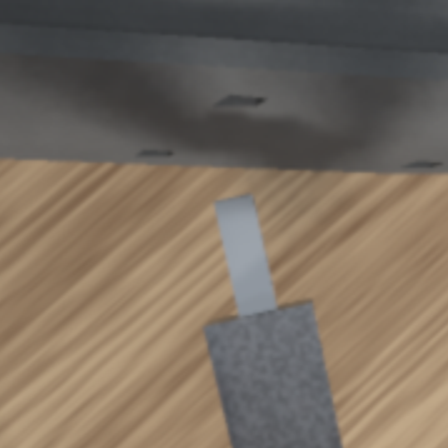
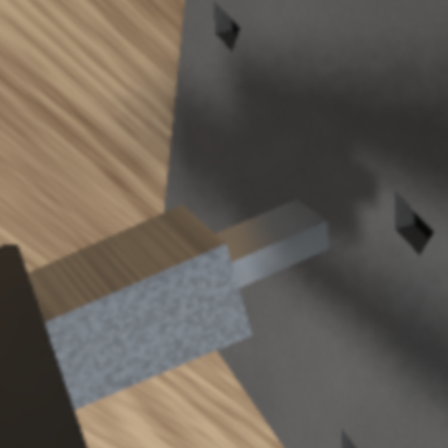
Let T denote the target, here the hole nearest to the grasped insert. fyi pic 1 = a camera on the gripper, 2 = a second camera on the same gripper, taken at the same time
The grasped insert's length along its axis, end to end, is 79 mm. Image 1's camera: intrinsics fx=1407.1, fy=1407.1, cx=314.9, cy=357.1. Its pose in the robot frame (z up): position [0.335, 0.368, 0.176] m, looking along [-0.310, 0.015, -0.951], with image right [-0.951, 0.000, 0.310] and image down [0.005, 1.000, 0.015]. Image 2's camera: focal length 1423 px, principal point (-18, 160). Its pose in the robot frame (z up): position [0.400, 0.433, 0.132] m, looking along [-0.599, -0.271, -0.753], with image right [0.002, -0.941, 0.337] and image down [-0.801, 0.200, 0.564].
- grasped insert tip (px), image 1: (233, 198)
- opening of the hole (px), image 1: (241, 101)
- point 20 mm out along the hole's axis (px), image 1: (241, 287)
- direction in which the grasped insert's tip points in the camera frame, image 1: [-0.21, -0.97, -0.09]
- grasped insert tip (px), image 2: (316, 225)
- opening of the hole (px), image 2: (410, 226)
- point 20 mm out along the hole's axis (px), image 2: (256, 264)
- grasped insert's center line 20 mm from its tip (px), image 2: (160, 292)
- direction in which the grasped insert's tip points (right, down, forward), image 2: [0.92, -0.38, 0.13]
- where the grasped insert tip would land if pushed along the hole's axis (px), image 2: (390, 207)
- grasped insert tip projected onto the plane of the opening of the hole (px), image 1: (233, 107)

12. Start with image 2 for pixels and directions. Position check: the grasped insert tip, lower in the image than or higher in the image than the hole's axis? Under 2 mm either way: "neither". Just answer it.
higher

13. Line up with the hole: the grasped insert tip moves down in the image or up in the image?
down

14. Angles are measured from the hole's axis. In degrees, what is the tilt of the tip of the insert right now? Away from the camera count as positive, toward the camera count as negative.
-9°

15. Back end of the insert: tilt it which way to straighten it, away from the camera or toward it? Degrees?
Toward the camera, 9°

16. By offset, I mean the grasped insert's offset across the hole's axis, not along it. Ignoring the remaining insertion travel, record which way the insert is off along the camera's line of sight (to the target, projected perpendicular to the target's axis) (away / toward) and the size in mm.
Away, 3 mm

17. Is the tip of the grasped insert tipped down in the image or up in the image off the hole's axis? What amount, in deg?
up, 9°

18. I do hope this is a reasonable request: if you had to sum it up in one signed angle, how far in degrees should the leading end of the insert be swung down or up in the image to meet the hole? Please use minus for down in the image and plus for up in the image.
-9°

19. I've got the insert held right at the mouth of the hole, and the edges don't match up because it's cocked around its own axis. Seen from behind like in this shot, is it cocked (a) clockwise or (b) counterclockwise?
b

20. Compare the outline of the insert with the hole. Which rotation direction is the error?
Counterclockwise
